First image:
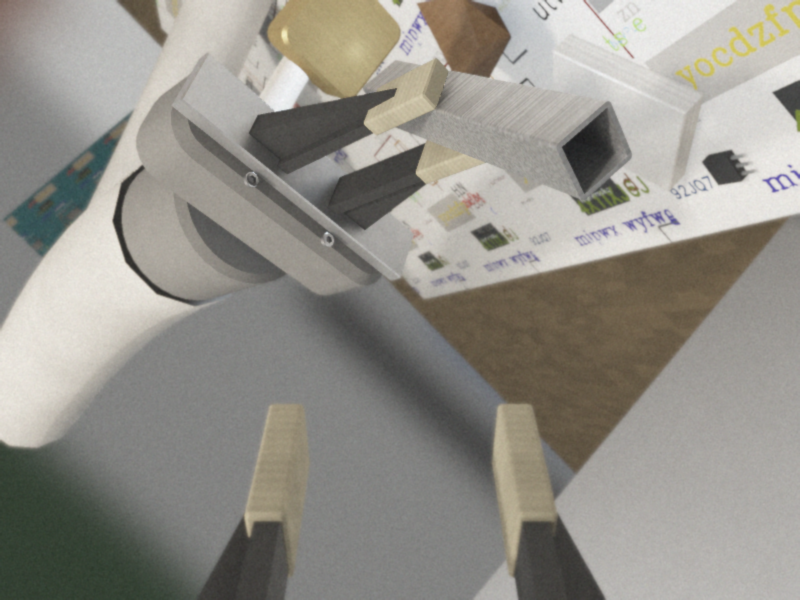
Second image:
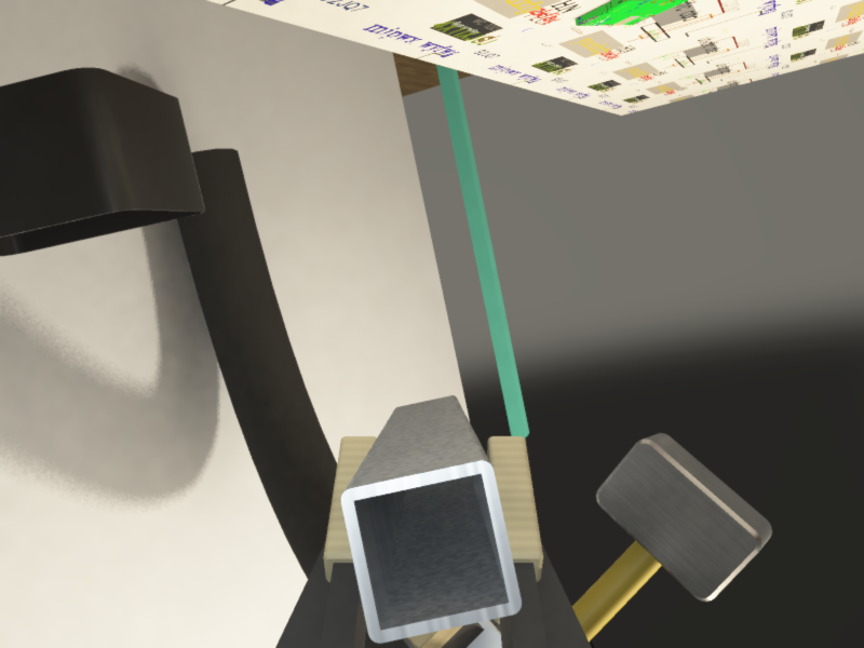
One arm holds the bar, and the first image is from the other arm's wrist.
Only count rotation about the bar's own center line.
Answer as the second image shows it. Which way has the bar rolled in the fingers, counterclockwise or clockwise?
Counterclockwise
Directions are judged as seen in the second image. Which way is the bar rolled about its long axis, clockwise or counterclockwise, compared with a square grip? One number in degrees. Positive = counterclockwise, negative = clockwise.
12.0
